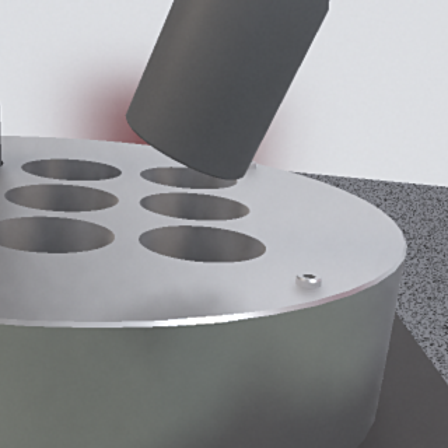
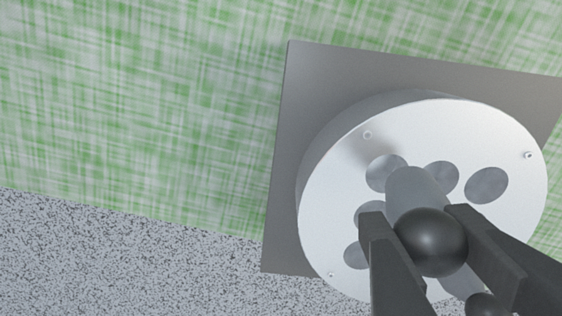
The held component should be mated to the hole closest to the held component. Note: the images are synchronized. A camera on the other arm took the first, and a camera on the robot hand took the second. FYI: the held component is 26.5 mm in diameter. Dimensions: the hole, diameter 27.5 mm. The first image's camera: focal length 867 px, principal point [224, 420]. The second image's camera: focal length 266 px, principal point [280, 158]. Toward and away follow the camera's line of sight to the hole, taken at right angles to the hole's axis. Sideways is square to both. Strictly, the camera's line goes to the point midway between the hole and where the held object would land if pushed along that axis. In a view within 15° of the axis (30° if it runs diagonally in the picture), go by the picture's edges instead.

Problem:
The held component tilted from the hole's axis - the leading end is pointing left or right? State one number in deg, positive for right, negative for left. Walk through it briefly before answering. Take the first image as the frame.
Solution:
Leading end at [185, 146]
20 mm back along its center line: [229, 51]
If it were straight, that would be at [192, 38]
The difference has a component of 38.2 px right
At about 5.24 px/mm, that's 38.2 / 5.24 = 7.3 mm
Its back end leans asin(7.3 / 20) = 21° that way, so its leading end points left
Answer: -21
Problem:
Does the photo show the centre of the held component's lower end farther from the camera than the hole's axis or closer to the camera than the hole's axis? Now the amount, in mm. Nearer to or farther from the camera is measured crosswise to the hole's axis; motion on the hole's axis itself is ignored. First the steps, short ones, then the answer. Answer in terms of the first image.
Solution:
The first image: leading end at [185, 146], hole at [202, 243]
The second image: leading end at [410, 188], hole at [387, 174]
Let g be the gap along the axis, d the offset away from the first image's camera, and s the offset to the right in the first image
s ≈ -5.0 mm
In the first image it looks 18.8 mm out along the axis: 0.96 g + 0.27 d = 18.8
In the second image it looks 4.5 mm across the axis (right is positive): -0.81 d - 0.59 s = 4.5
Solving: g = 20.1 mm, d = -1.9 mm
Answer: 1.9 mm closer
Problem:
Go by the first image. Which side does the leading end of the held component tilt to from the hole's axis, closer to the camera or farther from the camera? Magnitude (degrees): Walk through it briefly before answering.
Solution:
If it were straight, the held component would be seen about 80° from end-on
It's seen about 75° from end-on
Its back end leans 80 - 75 = 5° closer to the camera, so its leading end points farther from the camera
Answer: 5° farther
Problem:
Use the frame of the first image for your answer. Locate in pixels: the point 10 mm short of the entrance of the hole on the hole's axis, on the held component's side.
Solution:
[206, 196]
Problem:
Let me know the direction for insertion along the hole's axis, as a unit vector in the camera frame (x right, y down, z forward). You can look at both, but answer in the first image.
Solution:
[-0.09, 0.89, 0.46]
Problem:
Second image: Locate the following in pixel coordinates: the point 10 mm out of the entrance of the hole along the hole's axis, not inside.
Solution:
[393, 181]
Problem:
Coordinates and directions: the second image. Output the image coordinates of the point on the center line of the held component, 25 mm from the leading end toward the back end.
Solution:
[415, 205]
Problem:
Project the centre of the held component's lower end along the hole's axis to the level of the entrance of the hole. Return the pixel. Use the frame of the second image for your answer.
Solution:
[395, 173]
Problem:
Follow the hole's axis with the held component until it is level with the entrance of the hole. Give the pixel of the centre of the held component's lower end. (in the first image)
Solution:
[179, 243]
